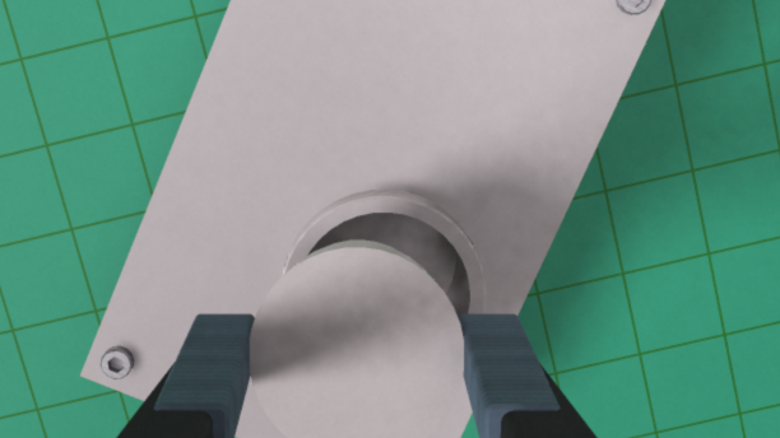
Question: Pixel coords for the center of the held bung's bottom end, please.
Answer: (358,318)
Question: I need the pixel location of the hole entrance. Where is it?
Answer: (383,296)
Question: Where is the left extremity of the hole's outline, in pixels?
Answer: (296,300)
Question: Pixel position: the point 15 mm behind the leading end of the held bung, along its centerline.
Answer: (357,341)
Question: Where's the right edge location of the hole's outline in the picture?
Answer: (470,293)
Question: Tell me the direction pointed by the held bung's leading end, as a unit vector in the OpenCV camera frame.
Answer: [0.01, -0.01, 1.00]
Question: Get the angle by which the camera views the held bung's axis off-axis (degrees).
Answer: 13
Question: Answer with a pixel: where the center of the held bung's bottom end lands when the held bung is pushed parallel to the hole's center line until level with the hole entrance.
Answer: (358,307)
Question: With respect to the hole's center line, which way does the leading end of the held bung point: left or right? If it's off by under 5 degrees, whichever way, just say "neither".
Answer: neither
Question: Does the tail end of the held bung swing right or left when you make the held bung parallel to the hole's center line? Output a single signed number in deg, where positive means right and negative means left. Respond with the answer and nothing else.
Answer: +1
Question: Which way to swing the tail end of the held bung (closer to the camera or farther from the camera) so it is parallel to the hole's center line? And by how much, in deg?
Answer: 8 degrees farther
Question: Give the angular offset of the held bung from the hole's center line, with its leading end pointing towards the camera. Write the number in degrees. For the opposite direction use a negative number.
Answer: -8
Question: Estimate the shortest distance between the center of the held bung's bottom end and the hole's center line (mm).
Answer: 4.8
